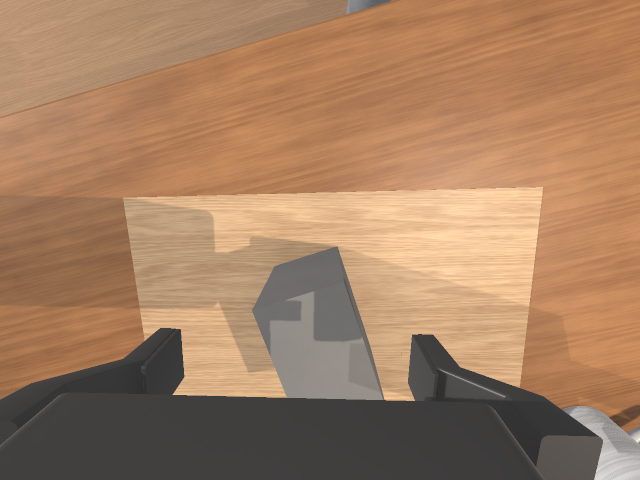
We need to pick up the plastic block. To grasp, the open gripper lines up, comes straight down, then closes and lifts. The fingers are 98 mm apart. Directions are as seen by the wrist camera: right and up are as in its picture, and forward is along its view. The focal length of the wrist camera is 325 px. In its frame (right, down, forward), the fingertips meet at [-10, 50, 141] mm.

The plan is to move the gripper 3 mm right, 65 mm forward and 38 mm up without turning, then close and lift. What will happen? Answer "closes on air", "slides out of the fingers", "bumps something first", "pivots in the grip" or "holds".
slides out of the fingers

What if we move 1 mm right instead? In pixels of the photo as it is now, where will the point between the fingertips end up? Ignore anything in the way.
[298, 355]

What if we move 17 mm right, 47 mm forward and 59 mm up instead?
[331, 225]

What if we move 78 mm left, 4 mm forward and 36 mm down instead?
[122, 432]

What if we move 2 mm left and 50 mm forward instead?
[298, 325]

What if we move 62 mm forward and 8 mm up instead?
[303, 308]

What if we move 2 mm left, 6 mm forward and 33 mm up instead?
[292, 277]

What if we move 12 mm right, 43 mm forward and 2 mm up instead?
[322, 326]

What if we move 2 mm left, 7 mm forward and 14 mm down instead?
[291, 381]
